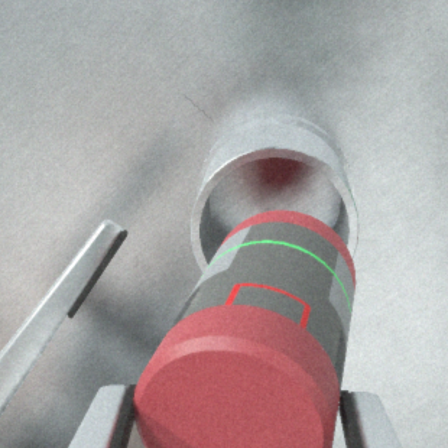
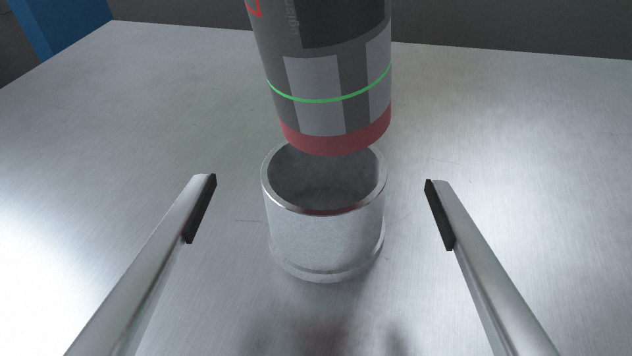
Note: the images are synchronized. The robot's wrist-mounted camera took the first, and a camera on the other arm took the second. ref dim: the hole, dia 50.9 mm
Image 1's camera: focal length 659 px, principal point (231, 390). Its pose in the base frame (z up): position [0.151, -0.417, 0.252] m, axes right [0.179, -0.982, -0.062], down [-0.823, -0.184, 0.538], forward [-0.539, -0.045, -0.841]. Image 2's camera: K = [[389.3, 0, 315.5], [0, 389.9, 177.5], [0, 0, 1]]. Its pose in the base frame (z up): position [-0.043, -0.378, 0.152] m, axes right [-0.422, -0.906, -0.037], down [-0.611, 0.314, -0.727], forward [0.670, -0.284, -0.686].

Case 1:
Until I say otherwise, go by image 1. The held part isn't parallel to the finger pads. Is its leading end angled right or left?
Right

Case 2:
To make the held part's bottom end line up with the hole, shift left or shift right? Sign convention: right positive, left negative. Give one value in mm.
-3.5

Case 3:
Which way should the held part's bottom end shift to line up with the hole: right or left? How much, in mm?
Left, 3.5 mm

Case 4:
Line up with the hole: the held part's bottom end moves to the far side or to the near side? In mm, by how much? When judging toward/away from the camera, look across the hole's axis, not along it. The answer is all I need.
Near side, 4.4 mm

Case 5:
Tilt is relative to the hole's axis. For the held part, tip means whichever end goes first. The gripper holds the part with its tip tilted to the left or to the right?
The tip is tilted to the right.

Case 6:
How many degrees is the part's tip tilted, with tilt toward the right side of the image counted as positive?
8.8°
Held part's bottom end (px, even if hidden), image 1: (284, 277)
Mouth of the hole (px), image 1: (273, 234)
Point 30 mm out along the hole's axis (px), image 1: (273, 268)
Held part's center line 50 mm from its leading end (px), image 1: (255, 359)
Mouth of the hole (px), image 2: (323, 168)
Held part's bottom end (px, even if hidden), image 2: (335, 119)
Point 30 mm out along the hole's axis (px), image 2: (321, 111)
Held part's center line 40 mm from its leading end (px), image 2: (322, 26)
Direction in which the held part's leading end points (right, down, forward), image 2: [0.15, 0.64, 0.75]
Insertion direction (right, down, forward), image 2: [0.04, 0.73, 0.69]
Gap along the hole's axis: 26.8 mm
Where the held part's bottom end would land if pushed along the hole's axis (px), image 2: (335, 169)
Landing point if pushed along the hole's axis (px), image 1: (284, 246)
